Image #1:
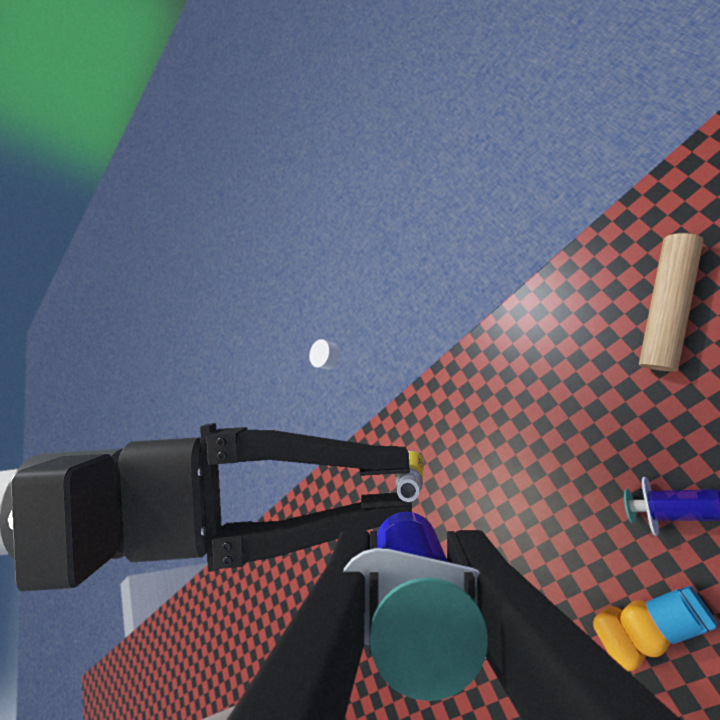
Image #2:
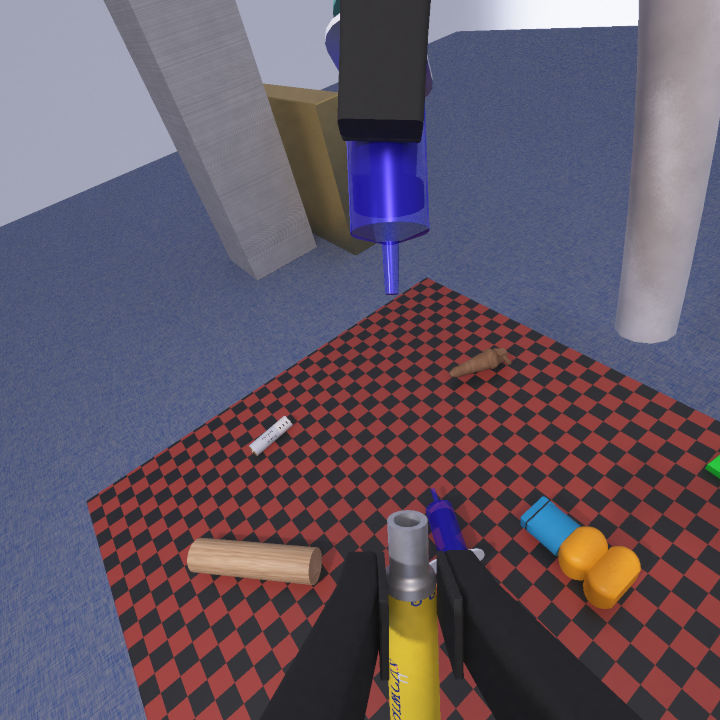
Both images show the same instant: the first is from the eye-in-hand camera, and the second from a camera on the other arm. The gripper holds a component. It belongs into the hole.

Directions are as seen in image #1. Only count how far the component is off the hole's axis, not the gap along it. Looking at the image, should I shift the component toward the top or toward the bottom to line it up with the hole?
Shift it toward the bottom of the image.

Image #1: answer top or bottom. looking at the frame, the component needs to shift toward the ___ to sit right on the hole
bottom

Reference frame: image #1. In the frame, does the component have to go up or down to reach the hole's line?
It has to go down in the frame.

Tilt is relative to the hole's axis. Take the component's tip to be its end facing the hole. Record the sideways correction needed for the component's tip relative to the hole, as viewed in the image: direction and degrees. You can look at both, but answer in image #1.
Right, 7°
